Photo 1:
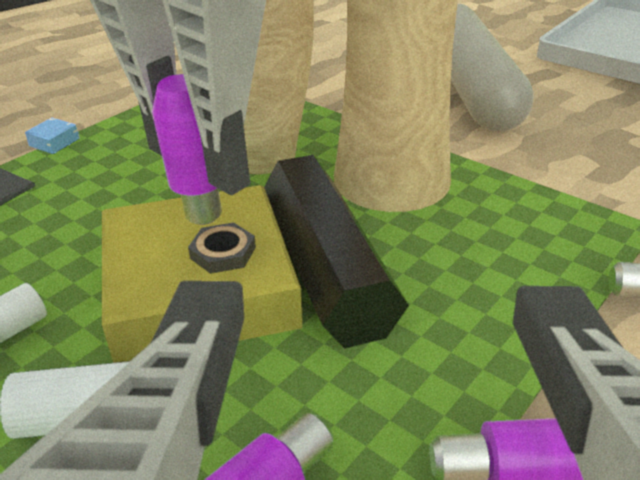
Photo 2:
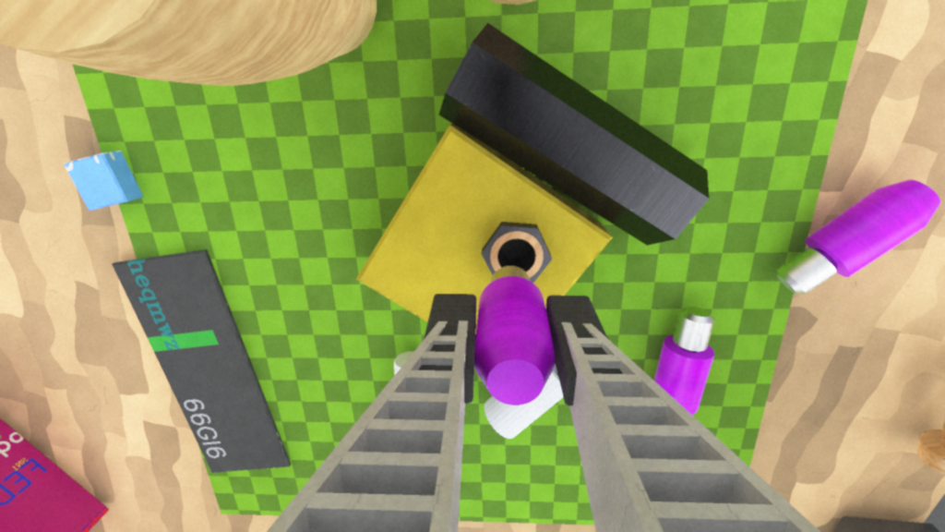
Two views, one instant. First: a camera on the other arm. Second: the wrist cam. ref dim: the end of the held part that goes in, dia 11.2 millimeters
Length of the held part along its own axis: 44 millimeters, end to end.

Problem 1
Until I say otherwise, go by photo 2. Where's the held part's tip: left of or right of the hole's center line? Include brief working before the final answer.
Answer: Tip at (510, 281), hole at (516, 256)
Gap along the axis ≈ 10.5 mm
Pushed straight in, it lands at (509, 268)
Its miss has a component of 7.9 px left
Scale that way ≈ 3.31 px/mm
Offset = 7.9 / 3.31 = 2.4 mm
Final answer: left

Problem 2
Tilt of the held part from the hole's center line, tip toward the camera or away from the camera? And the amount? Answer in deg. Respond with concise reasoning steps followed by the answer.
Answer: Tip at (510, 281)
30 mm back along its center line: (513, 340)
If it were straight, that would be at (513, 335)
The difference has a component of 5.2 px away from the camera
At about 4.0 px/mm, that's 5.2 / 4.0 = 1.3 mm
Its rear end leans asin(1.3 / 30) = 2° that way, so its tip points toward the camera
Final answer: 2° toward

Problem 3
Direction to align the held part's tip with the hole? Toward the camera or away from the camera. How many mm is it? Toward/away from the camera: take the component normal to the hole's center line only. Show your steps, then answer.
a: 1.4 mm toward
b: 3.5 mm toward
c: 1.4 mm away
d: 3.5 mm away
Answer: Photo 2: tip at (510, 281), hole at (516, 256)
Photo 1: tip at (204, 217), hole at (221, 241)
Let g be the gap along the axis, d the offset away from photo 2's camera, and s the offset to the right in photo 2
s ≈ -2.4 mm
In photo 2 it looks 6.8 mm out along the axis: 0.34 g + 0.94 d + 0.02 s = 6.8
In photo 1 it looks 8.0 mm out along the axis: 0.8 g - 0.41 d - 0.44 s = 8.0
Solving: g = 10.5 mm, d = 3.5 mm
Final answer: b
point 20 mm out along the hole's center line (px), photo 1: (214, 188)
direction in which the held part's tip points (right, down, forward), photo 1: [0.04, 0.77, 0.63]
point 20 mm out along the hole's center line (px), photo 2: (519, 283)
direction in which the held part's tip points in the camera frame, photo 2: [0.06, -0.40, 0.91]
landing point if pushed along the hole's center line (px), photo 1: (208, 244)

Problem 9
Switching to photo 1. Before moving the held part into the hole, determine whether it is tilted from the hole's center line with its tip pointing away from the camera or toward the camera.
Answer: away

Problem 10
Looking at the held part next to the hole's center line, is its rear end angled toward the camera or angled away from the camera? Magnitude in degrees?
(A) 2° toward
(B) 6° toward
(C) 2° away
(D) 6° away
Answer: A
